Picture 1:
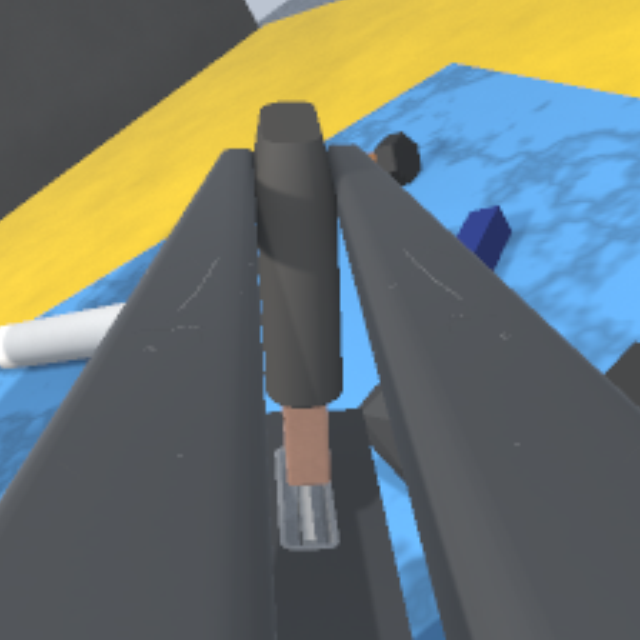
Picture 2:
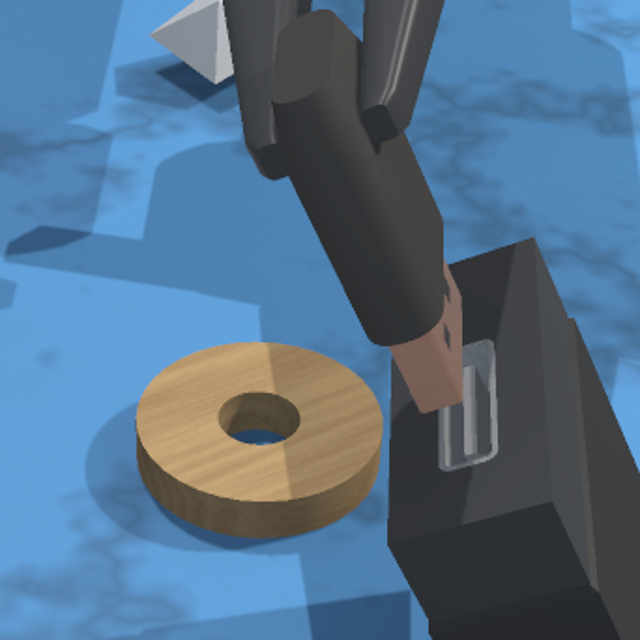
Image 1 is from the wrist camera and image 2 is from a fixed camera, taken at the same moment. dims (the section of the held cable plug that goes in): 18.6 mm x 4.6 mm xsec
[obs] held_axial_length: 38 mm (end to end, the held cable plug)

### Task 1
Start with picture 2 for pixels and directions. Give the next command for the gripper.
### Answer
It's lined up and straight, so guide it straight in.
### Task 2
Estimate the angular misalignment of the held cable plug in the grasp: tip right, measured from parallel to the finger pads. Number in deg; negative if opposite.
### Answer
-1
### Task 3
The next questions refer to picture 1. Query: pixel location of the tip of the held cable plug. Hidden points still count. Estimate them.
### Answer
(304, 439)
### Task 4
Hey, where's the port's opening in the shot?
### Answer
(304, 493)
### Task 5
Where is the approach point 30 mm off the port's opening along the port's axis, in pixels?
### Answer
(296, 257)
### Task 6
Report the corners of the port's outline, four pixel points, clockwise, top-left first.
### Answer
(279, 450), (320, 448), (333, 544), (286, 546)
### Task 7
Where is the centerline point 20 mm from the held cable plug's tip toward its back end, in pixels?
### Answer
(297, 280)
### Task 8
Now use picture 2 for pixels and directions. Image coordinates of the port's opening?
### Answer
(467, 403)
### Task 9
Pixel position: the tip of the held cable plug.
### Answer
(442, 354)
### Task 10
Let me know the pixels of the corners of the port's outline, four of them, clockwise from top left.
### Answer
(444, 355), (488, 342), (492, 455), (445, 468)
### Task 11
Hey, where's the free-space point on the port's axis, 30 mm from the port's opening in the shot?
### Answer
(362, 187)
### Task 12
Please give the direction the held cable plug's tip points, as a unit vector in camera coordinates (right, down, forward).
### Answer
[0.45, 0.70, 0.56]
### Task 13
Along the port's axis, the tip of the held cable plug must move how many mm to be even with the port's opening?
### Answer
7.3 mm
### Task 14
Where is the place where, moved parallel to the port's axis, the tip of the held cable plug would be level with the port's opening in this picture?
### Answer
(466, 404)
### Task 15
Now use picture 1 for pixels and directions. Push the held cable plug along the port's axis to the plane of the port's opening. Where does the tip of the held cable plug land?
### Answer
(306, 493)
